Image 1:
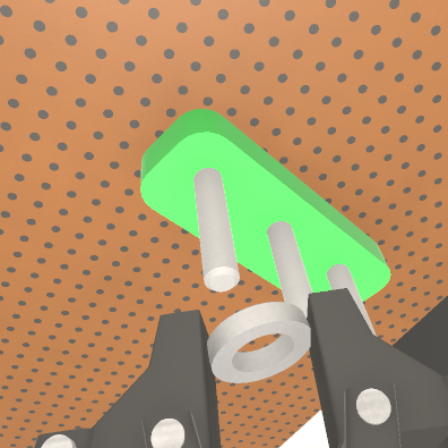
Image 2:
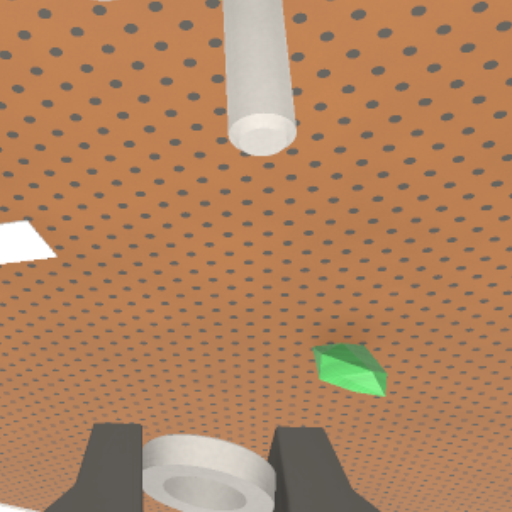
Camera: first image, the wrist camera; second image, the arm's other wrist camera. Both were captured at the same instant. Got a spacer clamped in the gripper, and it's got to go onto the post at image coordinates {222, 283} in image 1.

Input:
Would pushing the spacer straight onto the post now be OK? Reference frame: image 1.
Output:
Not yet. Swing the spacer's rear end 9° to the left and 5° nearer to the camera, pivoting on its leading end. Shift the spacer 0.005 m to the left and 0.026 m further from the camera. Then push it straight on.
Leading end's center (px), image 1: (256, 333)
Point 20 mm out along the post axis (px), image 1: (231, 347)
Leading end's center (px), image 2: (208, 463)
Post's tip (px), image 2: (262, 142)
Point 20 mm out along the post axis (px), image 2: (272, 272)
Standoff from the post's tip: 0.036 m
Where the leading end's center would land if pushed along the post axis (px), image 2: (204, 232)
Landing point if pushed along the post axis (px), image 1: (231, 205)
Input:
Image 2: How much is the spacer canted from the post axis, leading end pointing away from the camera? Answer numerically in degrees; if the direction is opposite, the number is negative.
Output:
7
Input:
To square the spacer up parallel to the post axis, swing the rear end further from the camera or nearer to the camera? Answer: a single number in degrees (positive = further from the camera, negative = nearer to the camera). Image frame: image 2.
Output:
7
